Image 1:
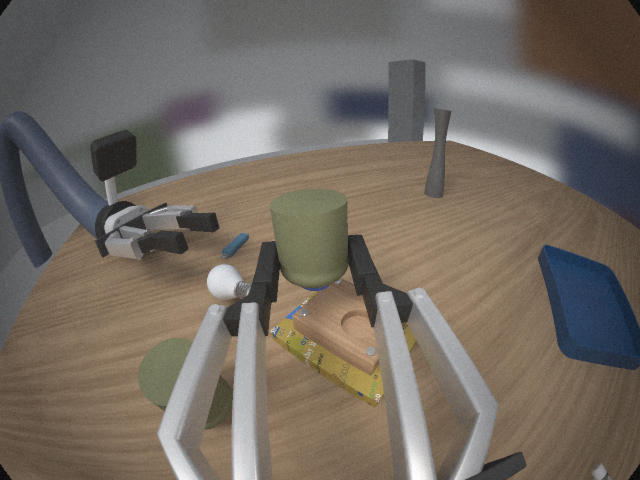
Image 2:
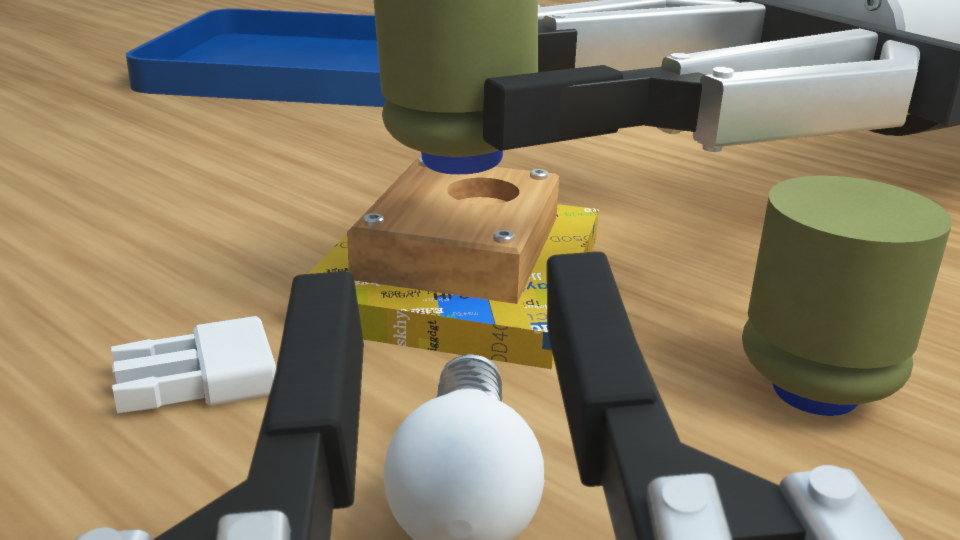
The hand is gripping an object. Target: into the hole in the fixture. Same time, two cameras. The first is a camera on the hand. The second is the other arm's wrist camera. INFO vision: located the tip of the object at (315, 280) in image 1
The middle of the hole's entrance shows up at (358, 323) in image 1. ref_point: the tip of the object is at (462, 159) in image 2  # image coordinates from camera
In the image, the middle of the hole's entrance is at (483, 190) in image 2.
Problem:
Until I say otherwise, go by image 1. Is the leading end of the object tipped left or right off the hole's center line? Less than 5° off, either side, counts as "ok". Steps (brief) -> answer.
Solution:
Leading end at (315, 280)
30 mm back along its center line: (311, 235)
If it were straight, that would be at (312, 237)
The difference has a component of 1.4 px left
At about 1.9 px/mm, that's 1.4 / 1.9 = 0.7 mm
Its upper end leans asin(0.7 / 30) = 1° that way, so its leading end points right
=> ok
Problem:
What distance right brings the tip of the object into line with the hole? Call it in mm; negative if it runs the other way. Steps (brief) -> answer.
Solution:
Leading end at (315, 280), hole at (358, 323)
Gap along the axis ≈ 20.3 mm
Pushed straight in, it lands at (317, 303)
Its miss has a component of 41.4 px left
Scale that way ≈ 1.61 px/mm
Offset = 41.4 / 1.61 = 25.7 mm
=> 25.7
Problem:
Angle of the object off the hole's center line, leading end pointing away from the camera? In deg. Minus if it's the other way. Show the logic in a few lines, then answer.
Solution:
Leading end at (315, 280)
30 mm back along its center line: (311, 235)
If it were straight, that would be at (312, 237)
The difference has a component of 2.1 px away from the camera
At about 1.03 px/mm, that's 2.1 / 1.03 = 2.0 mm
Its upper end leans asin(2.0 / 30) = 4° that way, so its leading end points towards the camera
=> -4
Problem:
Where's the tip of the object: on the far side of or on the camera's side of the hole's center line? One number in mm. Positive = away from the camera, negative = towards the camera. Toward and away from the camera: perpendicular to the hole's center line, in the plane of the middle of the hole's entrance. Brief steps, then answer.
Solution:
Image 1: leading end at (315, 280), hole at (358, 323)
Image 2: leading end at (462, 159), hole at (483, 190)
Let g be the gap along the axis, d the offset away from image 1's camera, and s the offset to the right in image 1
s ≈ -25.7 mm
In image 1 it looks 22.5 mm out along the axis: 0.61 g + 0.78 d + 0.11 s = 22.5
In image 2 it looks 7.8 mm out along the axis: 0.93 g - 0.14 d + 0.34 s = 7.8
Solving: g = 20.3 mm, d = 16.6 mm
=> 16.6
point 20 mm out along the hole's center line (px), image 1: (361, 300)
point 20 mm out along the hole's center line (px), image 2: (485, 125)
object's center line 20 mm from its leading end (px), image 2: (459, 83)
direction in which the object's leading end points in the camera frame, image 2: [0.03, 0.87, 0.49]
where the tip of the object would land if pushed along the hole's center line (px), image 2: (461, 231)
